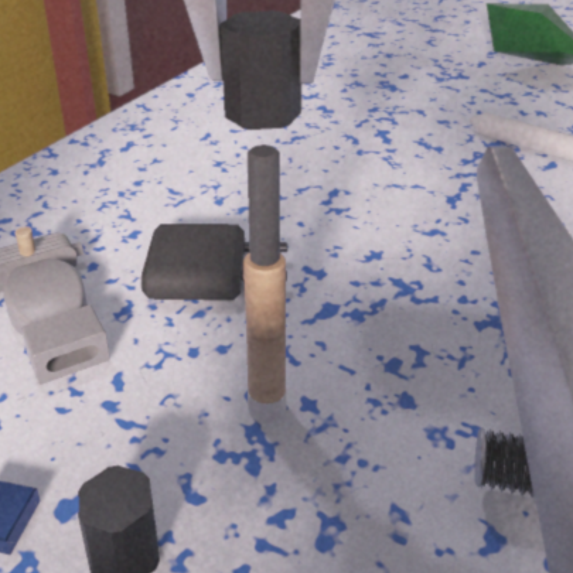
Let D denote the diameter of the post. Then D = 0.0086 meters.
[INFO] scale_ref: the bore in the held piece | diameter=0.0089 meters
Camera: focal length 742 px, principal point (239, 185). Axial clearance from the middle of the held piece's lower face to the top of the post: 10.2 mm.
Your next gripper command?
It's lined up and straight, so slide it straight on.
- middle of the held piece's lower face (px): (262, 114)
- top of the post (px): (263, 150)
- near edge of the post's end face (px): (263, 156)
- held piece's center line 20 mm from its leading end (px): (261, 37)
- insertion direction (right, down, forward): [0.03, 0.86, 0.50]
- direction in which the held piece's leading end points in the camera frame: [0.03, 0.86, 0.50]
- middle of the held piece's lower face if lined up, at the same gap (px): (262, 114)
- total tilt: 0 deg
